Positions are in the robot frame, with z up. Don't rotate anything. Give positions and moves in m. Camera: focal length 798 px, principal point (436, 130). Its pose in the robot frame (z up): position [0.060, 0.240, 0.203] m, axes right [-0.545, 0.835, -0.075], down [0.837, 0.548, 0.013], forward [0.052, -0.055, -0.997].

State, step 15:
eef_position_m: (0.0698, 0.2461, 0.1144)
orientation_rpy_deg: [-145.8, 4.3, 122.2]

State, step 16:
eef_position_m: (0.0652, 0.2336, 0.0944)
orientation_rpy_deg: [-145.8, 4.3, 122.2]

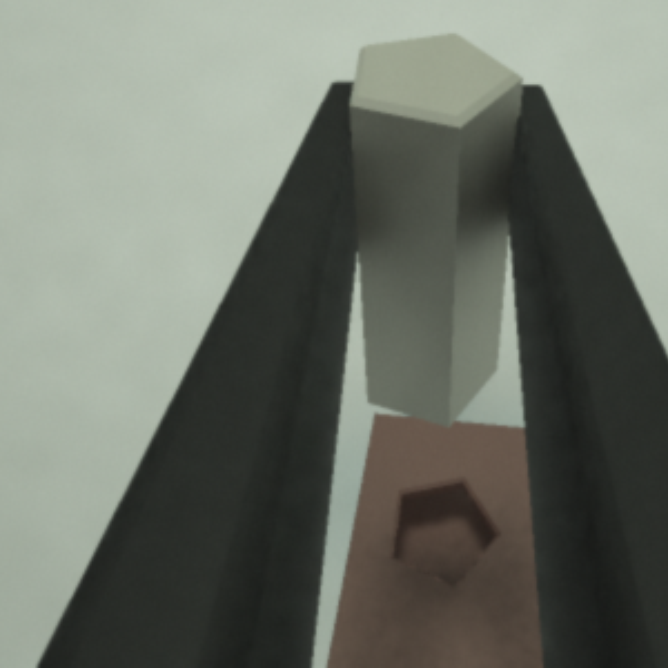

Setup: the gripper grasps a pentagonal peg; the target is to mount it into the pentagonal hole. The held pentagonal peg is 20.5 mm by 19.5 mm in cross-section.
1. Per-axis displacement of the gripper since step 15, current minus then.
(-0.0046, -0.0125, -0.0200)
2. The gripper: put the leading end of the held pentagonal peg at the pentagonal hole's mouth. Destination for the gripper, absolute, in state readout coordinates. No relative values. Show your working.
Now at (0.0652, 0.2336, 0.0944)
Move by (0.0368, 0.0236, -0.0381)
x: 0.0652 + 0.0368 = 0.1020
y: 0.2336 + 0.0236 = 0.2572
z: 0.0944 - 0.0381 = 0.0563
Final answer: (0.1020, 0.2572, 0.0563)
